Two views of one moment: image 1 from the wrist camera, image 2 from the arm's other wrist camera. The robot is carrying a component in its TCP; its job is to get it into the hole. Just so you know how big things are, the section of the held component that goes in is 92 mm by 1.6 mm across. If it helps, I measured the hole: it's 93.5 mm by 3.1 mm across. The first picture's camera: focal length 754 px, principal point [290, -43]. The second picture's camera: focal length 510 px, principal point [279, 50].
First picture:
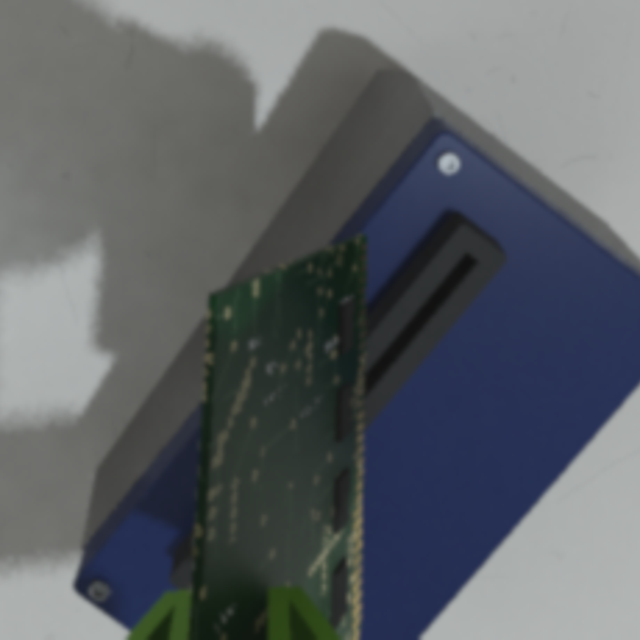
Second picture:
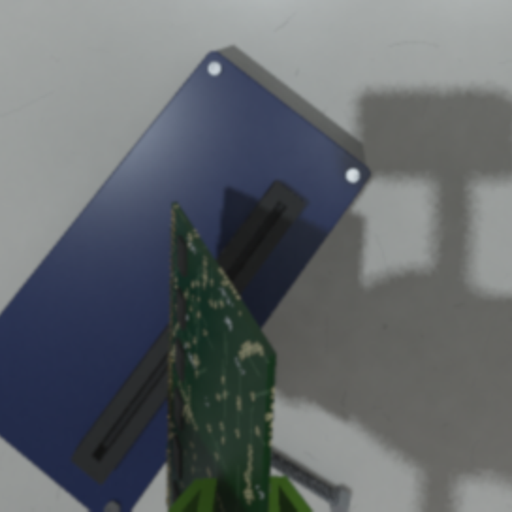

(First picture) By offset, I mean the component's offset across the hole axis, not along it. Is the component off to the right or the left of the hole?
It's off to the right.

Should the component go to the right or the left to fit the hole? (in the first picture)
It should go to the left.

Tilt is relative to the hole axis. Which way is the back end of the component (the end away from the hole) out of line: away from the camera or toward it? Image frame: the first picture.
Toward it

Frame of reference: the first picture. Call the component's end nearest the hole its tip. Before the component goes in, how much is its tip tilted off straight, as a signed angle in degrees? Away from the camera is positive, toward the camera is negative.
+19°

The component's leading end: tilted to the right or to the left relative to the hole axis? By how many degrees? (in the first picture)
right, 22 deg

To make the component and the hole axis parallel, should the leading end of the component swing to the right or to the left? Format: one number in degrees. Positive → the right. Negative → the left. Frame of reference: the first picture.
-22

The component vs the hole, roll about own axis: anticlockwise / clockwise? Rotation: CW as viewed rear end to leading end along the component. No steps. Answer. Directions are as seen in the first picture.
anticlockwise

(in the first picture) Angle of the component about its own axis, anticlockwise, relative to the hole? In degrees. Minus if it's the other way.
+39
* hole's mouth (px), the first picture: [334, 423]
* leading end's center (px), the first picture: [358, 492]
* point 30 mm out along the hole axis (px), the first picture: [342, 544]
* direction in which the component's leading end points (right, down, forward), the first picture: [0.42, 0.19, 0.89]
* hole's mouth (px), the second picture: [192, 326]
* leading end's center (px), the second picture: [171, 358]
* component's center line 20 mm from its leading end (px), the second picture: [192, 415]
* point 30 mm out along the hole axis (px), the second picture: [179, 374]
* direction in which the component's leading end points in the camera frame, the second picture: [-0.45, -0.15, 0.88]
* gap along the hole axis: 19.5 mm
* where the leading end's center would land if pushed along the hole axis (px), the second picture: [181, 329]
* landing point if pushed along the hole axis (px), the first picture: [351, 419]

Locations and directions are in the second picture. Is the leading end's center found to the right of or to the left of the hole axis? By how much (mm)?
left, 3.3 mm

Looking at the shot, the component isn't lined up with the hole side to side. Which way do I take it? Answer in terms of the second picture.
Right

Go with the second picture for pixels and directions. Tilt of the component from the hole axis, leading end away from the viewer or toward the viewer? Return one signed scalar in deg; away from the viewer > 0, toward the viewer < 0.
-9
